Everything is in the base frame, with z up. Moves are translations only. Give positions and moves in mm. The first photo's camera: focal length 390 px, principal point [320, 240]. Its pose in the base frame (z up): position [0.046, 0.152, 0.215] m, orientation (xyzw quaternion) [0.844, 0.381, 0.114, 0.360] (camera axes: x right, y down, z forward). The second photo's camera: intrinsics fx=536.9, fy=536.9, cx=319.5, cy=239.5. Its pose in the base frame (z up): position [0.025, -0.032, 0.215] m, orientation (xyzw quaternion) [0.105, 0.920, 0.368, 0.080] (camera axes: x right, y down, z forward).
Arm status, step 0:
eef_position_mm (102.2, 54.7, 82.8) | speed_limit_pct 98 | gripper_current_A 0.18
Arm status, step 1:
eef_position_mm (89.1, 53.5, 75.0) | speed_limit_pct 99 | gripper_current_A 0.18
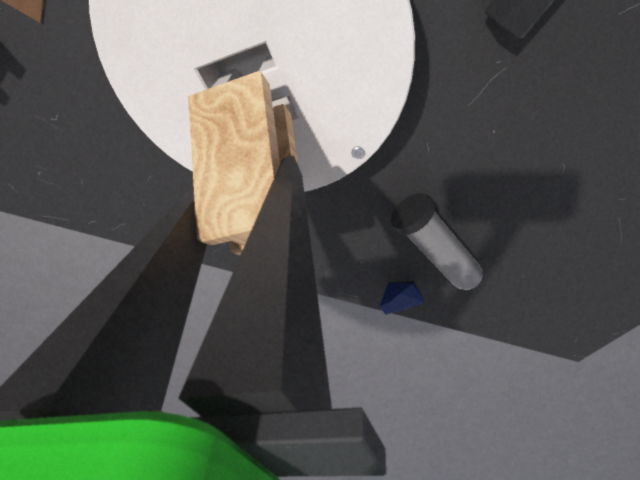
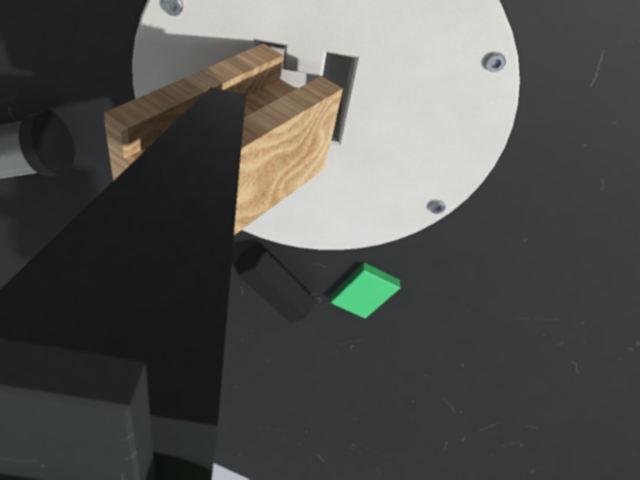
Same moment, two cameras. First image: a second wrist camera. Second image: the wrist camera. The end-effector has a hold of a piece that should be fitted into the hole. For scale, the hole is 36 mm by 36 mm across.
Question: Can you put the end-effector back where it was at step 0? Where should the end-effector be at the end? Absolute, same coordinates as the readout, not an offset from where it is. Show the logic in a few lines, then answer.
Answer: Now at (89.1, 53.5, 75.0)
Move by (13.1, 1.2, 7.8)
x: 89.1 + 13.1 = 102.2
y: 53.5 + 1.2 = 54.7
z: 75.0 + 7.8 = 82.8
So: (102.2, 54.7, 82.8)
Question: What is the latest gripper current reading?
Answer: 0.18 A
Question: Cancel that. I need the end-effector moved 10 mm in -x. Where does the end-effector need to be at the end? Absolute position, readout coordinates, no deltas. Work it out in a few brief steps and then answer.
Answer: Now at (89.1, 53.5, 75.0)
Move by (-10.0, 0.0, 0.0)
x: 89.1 - 10.0 = 79.1
y: 53.5 + 0.0 = 53.5
z: 75.0 + 0.0 = 75.0
So: (79.1, 53.5, 75.0)
